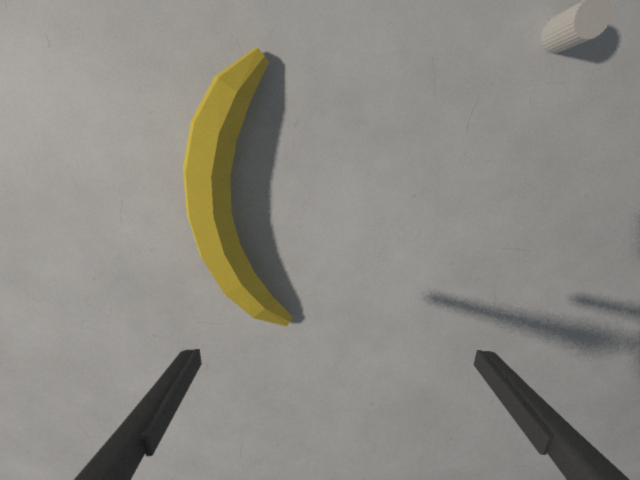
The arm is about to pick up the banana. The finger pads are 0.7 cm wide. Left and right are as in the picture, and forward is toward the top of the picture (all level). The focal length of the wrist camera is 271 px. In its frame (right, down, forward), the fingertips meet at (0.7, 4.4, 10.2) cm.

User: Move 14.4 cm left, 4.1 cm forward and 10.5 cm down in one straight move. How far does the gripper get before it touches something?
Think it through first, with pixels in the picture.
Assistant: Path of the gripper's tip: (339, 356) to (118, 200)
Height above the table: 10.6 cm to 0.1 cm
After 15.1 cm, a finger hits the banana at (223, 222).
Answer: About 15.1 cm

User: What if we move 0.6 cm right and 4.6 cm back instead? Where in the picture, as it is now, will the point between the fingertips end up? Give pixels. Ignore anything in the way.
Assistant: (351, 443)

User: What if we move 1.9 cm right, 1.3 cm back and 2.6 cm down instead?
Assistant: (372, 340)

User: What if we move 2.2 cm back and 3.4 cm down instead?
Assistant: (332, 344)

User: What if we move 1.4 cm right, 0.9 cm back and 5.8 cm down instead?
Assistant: (353, 297)
